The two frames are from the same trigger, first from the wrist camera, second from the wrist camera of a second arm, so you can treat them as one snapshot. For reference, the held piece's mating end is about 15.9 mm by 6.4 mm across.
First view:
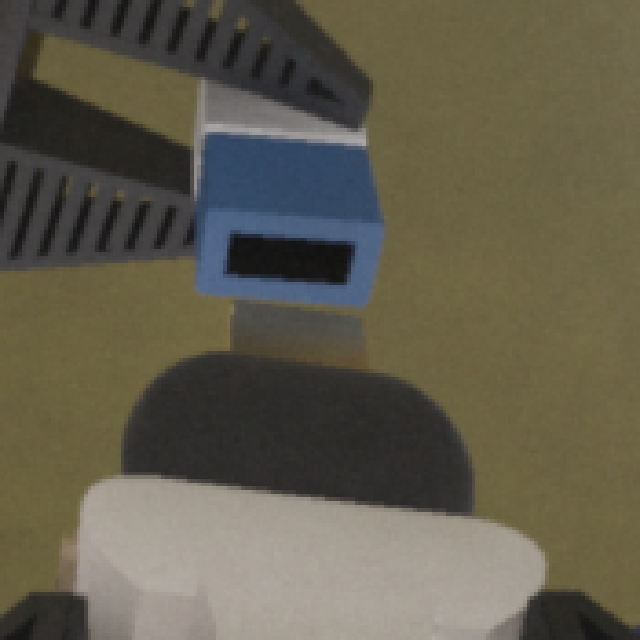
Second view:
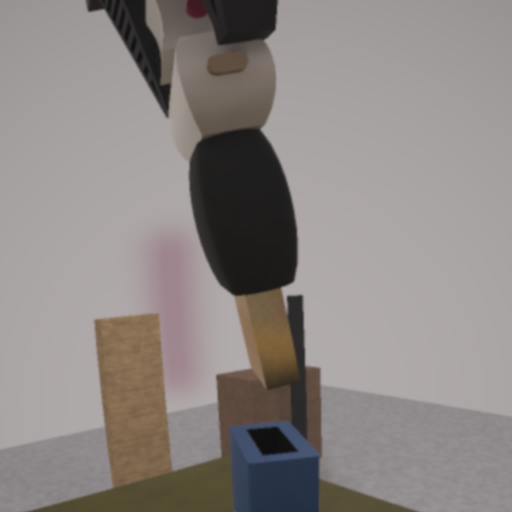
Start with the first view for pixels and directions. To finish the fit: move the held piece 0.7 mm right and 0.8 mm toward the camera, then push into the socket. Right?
No. Swing the held piece's rear end 12° away from the camera, pivoting on its leading end. Then make that move, and slide it straight in.

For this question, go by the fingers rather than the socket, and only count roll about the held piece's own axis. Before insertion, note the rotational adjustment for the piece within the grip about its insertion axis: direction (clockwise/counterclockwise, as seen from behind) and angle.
Counterclockwise, 9°

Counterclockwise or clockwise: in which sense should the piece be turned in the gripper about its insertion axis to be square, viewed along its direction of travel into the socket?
Counterclockwise
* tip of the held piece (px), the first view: (292, 329)
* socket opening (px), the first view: (289, 259)
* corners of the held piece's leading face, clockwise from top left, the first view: (235, 299), (357, 316), (348, 359), (227, 342)
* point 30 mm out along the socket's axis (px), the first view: (307, 415)
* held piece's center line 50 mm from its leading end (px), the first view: (303, 576)
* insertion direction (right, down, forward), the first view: [-0.04, -0.58, 0.82]
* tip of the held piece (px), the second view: (274, 374)
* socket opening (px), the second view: (270, 439)
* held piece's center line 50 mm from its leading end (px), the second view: (215, 116)
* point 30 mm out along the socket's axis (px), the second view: (266, 289)
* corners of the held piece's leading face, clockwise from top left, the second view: (251, 368), (279, 360), (299, 381), (267, 390)
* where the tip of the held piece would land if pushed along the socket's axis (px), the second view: (275, 440)
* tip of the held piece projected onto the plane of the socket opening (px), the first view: (285, 264)

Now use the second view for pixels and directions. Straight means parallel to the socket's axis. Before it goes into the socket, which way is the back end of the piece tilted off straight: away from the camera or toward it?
The back end is tilted 7° toward the camera.

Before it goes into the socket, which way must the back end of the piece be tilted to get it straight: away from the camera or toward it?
The back end must be tilted 7° away from the camera.

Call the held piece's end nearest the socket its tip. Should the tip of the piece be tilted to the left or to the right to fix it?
The tip should be tilted to the left.

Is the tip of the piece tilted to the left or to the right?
The tip is tilted to the right.
